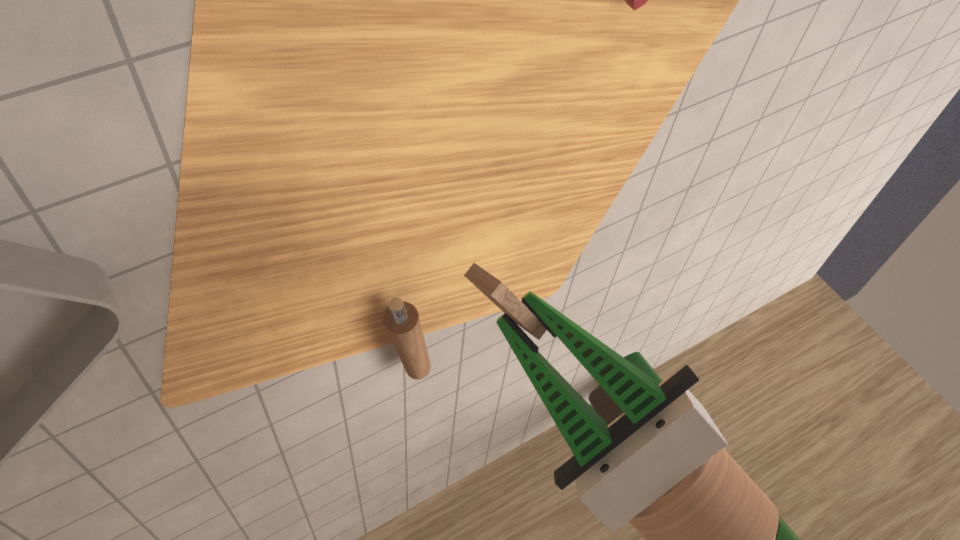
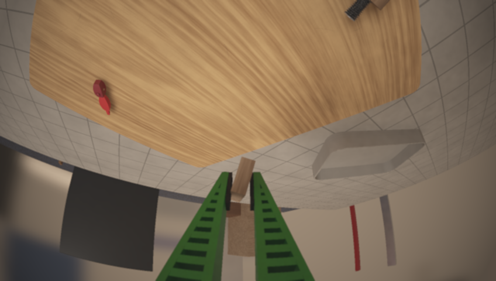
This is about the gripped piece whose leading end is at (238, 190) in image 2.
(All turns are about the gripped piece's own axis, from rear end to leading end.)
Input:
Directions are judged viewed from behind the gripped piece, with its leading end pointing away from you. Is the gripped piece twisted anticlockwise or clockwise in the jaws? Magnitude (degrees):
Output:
16° clockwise

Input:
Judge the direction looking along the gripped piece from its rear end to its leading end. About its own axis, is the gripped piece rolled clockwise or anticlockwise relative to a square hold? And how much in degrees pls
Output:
16° clockwise

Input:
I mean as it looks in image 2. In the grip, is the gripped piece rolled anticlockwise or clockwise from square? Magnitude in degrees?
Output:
16° clockwise

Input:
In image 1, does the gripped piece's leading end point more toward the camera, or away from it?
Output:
Toward

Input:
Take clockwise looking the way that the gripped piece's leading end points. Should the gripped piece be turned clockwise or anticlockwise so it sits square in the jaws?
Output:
Anticlockwise
